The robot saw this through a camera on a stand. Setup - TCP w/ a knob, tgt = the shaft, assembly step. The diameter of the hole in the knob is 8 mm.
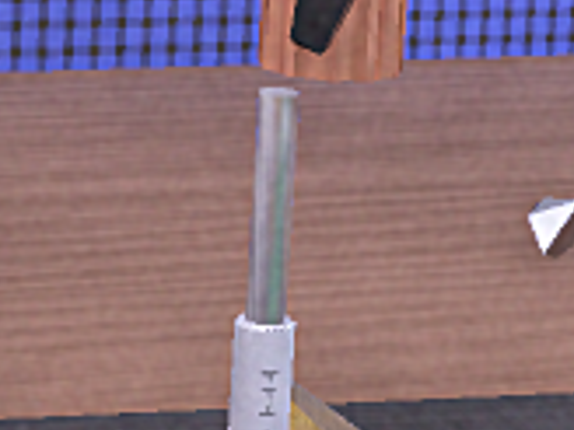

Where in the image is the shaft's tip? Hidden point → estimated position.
(279, 92)
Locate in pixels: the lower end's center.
(329, 67)
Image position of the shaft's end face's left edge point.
(258, 90)
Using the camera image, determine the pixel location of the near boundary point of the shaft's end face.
(278, 96)
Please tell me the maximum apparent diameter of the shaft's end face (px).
41 px
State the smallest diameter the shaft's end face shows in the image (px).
9 px
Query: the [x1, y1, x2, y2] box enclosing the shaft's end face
[258, 87, 299, 96]
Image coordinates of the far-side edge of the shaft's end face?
(279, 87)
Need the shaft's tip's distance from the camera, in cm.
50.9 cm
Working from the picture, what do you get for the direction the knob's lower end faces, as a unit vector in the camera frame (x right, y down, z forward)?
[-0.07, 0.99, 0.13]
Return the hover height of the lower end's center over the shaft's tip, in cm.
0.49 cm
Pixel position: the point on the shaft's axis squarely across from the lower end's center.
(281, 66)
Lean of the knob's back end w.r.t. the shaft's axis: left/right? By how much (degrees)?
0°
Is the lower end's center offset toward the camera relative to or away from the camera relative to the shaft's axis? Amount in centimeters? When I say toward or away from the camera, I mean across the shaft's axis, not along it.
Unclear from this view: somewhere between 0.60 cm toward and 0.80 cm away. A closer look or another angle would help.
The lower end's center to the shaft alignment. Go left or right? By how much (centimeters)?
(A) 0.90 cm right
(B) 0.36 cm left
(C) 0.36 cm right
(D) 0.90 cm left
D
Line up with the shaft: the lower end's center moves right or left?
left
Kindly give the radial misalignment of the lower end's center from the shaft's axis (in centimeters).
0.92 cm
